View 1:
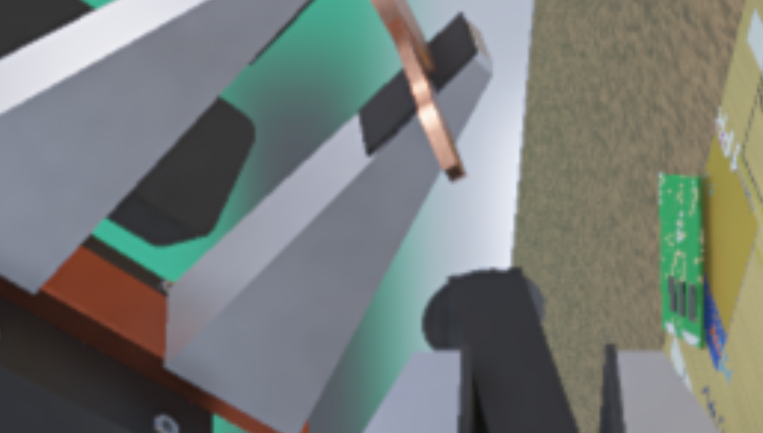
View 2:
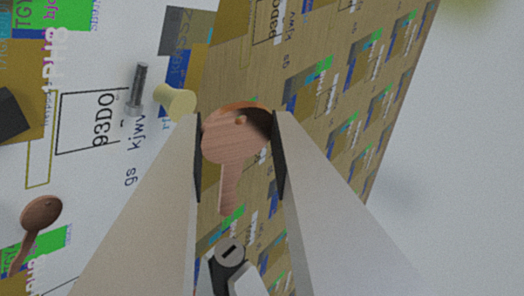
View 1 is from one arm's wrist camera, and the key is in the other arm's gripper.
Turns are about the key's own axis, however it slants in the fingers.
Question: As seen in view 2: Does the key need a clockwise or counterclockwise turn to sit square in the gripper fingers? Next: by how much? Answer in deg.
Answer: 18 degrees clockwise

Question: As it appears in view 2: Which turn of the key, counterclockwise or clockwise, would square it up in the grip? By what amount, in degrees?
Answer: 18 degrees clockwise

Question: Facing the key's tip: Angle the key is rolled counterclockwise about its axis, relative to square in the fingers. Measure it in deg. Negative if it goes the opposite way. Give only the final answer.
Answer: -18

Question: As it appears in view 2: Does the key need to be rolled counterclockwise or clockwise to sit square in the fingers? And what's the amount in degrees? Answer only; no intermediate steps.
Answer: 18 degrees clockwise
